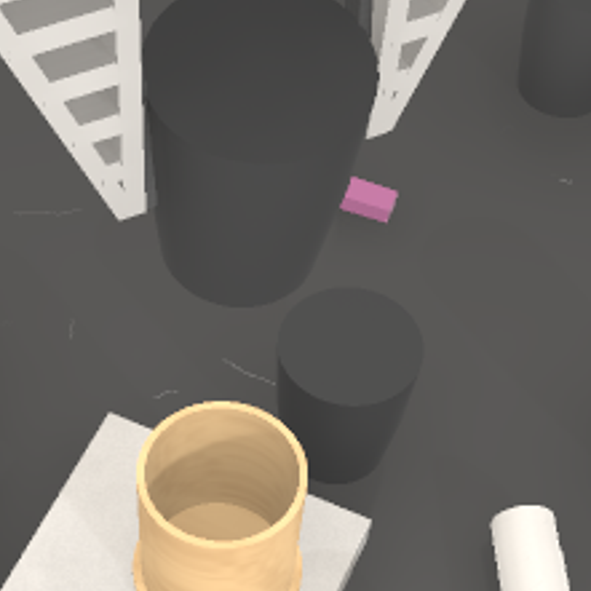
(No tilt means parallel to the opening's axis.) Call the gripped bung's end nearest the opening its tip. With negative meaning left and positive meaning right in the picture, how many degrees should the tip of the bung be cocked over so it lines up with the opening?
2°
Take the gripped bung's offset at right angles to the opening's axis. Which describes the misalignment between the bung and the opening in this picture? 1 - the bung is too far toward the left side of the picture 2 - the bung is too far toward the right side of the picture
2
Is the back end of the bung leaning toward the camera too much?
Yes
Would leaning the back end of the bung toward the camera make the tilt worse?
Yes
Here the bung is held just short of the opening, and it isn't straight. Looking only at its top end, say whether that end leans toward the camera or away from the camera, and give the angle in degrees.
Toward the camera, 5°
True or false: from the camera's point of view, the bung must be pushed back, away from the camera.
False
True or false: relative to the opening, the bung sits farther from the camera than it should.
True
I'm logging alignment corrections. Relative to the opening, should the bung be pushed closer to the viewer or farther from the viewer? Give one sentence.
It should be pushed closer to the viewer.
